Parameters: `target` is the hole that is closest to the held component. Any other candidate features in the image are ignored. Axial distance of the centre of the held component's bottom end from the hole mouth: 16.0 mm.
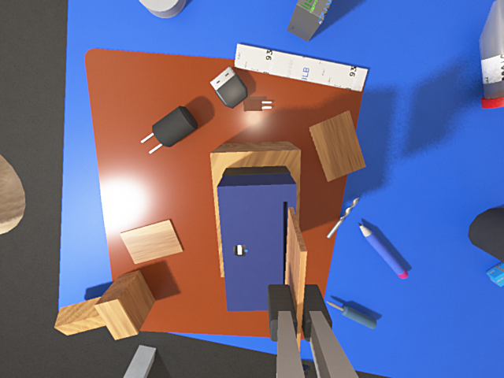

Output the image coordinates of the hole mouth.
(285, 249)
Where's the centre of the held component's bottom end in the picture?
(288, 259)
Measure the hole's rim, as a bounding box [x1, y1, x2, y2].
[283, 201, 287, 291]
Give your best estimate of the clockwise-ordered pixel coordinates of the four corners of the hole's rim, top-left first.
(283, 201), (287, 201), (287, 291), (283, 291)
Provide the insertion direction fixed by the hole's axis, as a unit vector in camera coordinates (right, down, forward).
[0.00, -0.29, 0.96]
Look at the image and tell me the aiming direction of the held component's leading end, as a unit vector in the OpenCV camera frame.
[0.04, -0.29, 0.96]
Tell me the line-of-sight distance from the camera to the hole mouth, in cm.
15.7 cm
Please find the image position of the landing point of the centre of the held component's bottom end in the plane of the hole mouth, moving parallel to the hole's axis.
(284, 245)
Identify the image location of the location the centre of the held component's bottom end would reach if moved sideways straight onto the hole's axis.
(288, 264)
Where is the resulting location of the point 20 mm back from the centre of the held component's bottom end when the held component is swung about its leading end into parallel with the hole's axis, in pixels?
(293, 283)
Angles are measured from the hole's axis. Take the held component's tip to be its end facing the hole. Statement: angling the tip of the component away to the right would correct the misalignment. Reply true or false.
false
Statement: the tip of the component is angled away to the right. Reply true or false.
true
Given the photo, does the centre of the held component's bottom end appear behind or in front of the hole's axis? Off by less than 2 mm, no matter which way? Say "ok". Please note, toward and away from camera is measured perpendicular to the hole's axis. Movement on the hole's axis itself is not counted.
in front
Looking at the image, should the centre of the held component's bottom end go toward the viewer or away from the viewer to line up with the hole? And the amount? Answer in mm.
away, 2.9 mm
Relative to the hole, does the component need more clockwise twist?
No.
